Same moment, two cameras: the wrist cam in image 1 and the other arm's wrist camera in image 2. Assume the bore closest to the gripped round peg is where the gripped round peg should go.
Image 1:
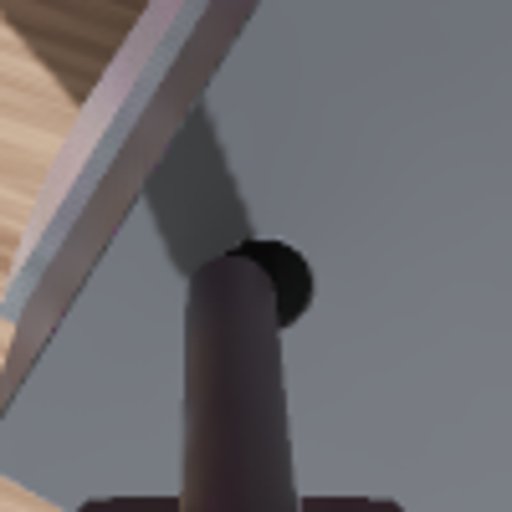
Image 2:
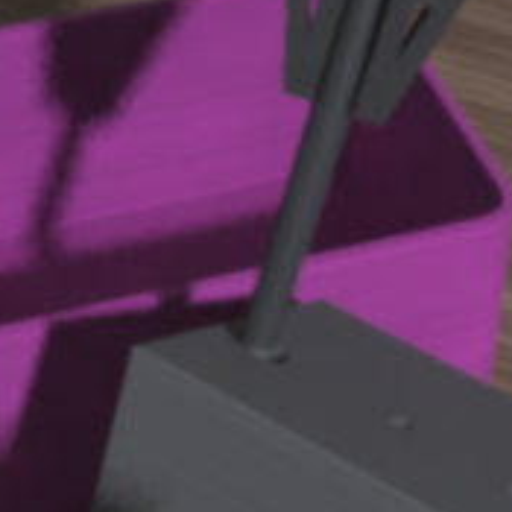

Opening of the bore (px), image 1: (264, 284)
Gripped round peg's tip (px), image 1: (230, 298)
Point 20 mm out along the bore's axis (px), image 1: (266, 382)
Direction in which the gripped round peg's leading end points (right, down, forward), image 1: [0.00, -0.29, 0.96]
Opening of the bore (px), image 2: (269, 352)
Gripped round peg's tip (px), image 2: (257, 341)
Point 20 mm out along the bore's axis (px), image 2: (304, 235)
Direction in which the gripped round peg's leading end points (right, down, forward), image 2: [-0.30, 0.81, 0.51]
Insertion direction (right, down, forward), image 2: [-0.28, 0.82, 0.50]
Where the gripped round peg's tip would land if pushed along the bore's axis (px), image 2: (255, 349)
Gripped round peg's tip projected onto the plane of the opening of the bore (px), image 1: (231, 292)

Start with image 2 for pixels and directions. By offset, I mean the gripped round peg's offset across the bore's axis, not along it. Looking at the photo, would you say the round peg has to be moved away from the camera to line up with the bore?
Yes

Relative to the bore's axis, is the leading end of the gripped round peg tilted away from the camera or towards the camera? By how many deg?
1 degree away

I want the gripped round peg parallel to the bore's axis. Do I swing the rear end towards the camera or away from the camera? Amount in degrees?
1 degree away

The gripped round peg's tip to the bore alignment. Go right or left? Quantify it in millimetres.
2.3 mm right

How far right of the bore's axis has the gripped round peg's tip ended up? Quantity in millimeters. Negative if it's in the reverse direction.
-2.3

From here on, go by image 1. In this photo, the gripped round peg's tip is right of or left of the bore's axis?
Left

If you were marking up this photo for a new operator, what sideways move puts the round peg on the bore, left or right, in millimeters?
Right, 2.3 mm
